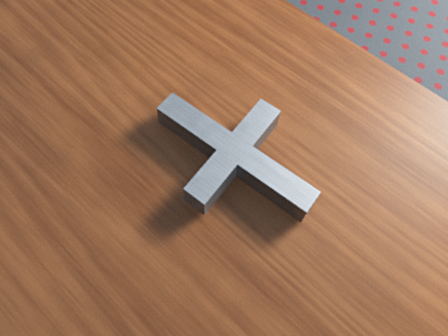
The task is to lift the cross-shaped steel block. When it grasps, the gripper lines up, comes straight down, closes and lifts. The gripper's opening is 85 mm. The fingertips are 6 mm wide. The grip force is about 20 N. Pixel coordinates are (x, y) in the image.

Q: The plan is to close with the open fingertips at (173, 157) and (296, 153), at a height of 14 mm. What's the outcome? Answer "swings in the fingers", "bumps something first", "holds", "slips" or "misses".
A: holds
